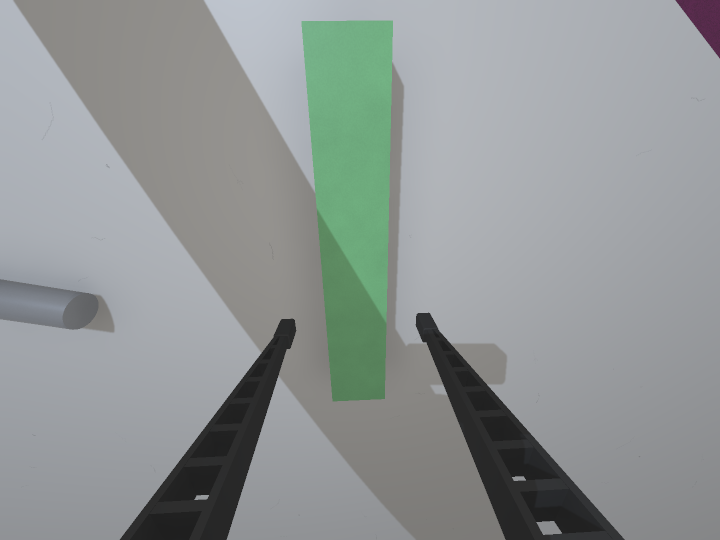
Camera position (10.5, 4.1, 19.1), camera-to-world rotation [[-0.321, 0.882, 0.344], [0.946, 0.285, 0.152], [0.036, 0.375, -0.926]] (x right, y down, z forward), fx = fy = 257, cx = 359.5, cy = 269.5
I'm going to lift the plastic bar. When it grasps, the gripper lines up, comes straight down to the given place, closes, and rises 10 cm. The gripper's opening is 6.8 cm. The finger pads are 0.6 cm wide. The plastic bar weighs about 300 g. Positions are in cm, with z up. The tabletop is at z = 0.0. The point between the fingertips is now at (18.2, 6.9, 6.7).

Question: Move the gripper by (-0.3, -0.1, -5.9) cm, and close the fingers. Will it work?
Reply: Yes.
